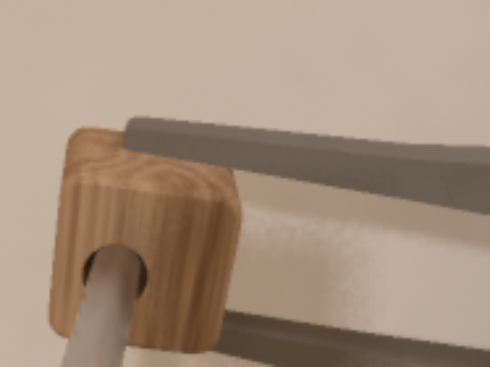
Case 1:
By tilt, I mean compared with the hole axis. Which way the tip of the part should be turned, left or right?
It should be turned to the left.
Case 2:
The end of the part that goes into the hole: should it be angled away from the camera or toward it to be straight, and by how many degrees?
Toward the camera, 4.4°
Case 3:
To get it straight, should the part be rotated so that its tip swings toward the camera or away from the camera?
Toward the camera
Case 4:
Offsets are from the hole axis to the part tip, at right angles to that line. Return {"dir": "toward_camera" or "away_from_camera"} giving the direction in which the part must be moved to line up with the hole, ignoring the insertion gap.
{"dir": "away_from_camera"}
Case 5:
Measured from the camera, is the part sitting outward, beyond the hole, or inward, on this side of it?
Inward
